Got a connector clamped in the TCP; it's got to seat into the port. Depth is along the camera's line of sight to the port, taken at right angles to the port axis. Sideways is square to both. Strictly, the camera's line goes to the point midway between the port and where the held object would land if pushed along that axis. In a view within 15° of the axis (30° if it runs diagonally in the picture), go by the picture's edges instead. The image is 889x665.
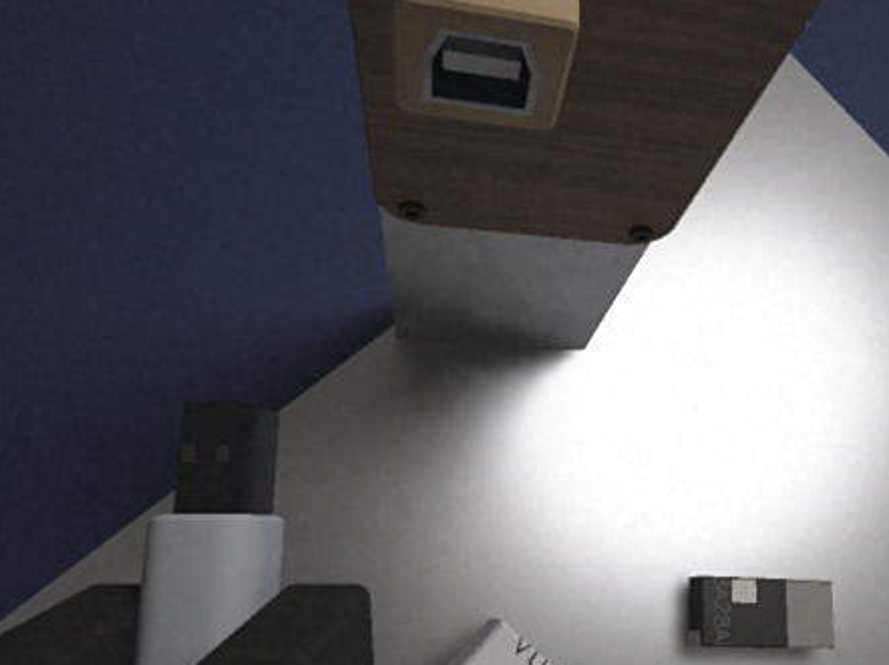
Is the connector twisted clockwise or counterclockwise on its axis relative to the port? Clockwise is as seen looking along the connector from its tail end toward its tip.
counterclockwise
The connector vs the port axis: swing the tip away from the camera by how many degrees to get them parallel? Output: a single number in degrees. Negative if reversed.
+5
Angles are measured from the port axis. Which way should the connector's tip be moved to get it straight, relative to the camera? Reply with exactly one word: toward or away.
away
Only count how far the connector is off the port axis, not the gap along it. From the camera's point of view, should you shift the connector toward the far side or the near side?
The near side
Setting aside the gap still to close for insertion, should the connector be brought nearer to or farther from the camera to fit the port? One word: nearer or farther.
nearer
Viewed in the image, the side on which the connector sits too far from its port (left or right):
Left
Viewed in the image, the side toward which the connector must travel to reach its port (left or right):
Right
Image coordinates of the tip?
[228, 406]
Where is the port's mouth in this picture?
[481, 73]
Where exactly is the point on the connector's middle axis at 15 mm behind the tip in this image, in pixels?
[217, 544]
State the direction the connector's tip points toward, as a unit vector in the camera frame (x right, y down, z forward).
[0.00, -0.99, 0.16]
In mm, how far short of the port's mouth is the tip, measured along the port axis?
22.2 mm
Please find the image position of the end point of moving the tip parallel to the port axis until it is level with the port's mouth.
[249, 224]
